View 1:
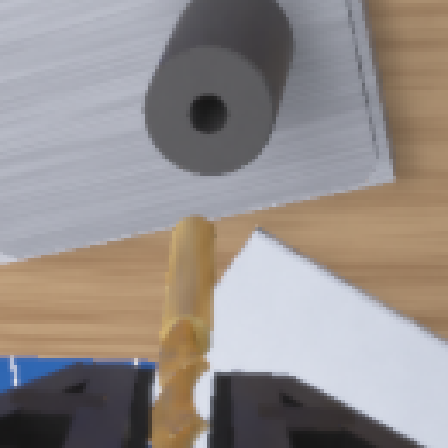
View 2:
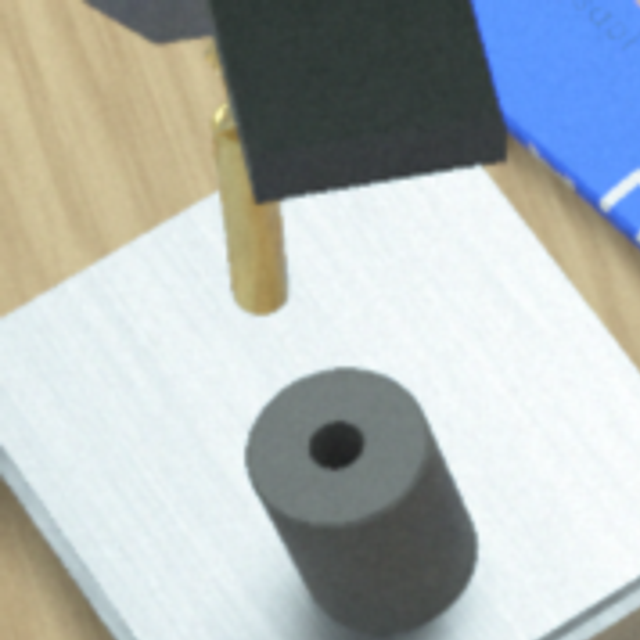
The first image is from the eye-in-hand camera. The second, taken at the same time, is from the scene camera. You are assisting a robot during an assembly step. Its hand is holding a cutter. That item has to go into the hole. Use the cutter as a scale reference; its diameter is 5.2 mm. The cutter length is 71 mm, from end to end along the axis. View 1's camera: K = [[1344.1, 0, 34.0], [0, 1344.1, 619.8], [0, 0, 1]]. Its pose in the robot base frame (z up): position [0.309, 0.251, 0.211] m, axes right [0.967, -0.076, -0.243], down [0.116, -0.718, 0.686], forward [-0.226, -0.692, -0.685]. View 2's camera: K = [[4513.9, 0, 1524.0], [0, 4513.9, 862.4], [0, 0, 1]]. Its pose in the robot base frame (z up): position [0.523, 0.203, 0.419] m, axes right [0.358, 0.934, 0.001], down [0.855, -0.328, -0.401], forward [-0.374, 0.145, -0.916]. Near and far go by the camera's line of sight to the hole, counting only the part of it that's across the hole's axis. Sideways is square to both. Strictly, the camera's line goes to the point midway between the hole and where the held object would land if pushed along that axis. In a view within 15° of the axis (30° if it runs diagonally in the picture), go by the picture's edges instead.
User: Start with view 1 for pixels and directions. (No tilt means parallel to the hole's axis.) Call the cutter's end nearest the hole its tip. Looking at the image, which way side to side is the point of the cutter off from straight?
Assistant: Left
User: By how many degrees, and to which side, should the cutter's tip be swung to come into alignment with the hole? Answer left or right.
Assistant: 4 degrees, right
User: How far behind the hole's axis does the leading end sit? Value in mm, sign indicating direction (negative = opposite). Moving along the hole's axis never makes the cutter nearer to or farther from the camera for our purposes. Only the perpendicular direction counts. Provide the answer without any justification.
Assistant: -1.5
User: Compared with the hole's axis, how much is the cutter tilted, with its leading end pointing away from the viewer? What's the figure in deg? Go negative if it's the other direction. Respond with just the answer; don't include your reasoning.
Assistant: 12
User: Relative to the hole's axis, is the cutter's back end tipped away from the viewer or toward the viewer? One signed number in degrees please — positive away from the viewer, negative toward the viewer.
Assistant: -12
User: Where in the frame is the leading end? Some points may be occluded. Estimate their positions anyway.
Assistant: (194, 235)
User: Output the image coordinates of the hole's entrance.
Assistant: (208, 114)
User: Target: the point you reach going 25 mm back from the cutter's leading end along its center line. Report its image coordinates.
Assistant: (188, 315)
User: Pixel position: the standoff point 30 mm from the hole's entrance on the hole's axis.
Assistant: (170, 220)
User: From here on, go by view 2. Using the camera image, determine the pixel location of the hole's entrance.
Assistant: (336, 445)
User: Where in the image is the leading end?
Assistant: (260, 293)
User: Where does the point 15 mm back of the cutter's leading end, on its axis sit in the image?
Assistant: (252, 215)
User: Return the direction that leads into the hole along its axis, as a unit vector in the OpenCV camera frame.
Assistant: [0.00, 0.40, 0.92]
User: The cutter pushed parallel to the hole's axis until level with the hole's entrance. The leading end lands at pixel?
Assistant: (350, 474)
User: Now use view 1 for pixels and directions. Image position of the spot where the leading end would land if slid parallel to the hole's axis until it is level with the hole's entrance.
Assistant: (235, 112)
